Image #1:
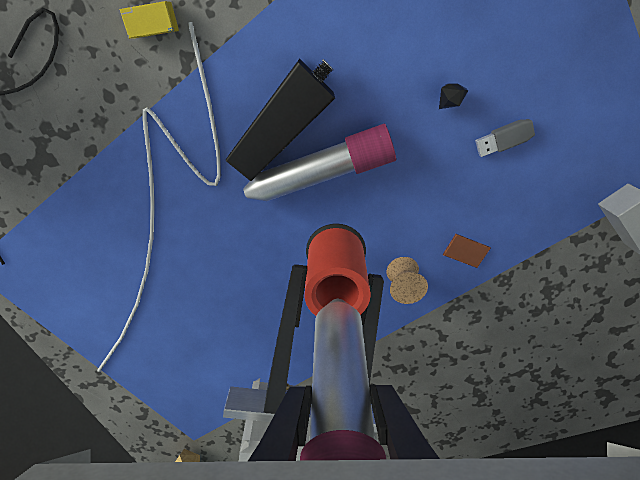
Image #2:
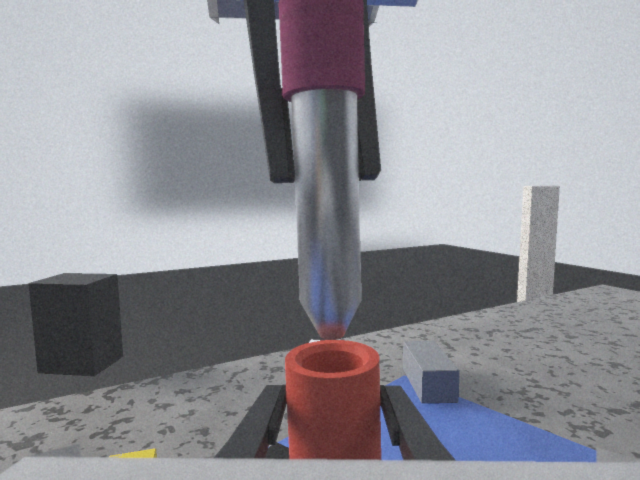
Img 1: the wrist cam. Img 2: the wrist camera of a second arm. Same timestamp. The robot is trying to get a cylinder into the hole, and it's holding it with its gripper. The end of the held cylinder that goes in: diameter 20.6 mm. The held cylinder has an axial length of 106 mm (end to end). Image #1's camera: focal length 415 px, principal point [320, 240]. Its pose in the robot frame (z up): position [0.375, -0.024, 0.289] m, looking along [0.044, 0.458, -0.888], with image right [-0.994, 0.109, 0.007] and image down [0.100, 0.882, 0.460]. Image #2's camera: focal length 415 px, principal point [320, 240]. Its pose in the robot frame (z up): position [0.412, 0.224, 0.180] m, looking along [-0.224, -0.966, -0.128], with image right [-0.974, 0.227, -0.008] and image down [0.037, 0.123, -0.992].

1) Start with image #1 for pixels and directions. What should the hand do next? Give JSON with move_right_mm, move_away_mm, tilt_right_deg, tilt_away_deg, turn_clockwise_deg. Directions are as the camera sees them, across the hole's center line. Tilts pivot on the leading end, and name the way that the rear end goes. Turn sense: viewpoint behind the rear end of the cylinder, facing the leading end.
{"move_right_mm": -0.1, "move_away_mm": -0.3, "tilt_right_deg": 0, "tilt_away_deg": 0, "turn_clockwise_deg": 0}
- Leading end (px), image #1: [337, 305]
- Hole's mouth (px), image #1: [337, 296]
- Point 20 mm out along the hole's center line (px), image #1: [338, 321]
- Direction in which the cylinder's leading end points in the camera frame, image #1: [0.02, -0.45, 0.89]
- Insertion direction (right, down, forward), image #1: [0.02, -0.45, 0.89]
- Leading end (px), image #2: [331, 335]
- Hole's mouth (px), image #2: [332, 356]
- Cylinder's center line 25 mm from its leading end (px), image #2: [329, 262]
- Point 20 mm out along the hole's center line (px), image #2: [330, 299]
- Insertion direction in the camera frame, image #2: [0.04, 0.99, 0.12]
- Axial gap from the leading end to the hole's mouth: 7.6 mm
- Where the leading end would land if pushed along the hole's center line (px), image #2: [332, 356]
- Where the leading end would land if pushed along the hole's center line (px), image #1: [337, 296]
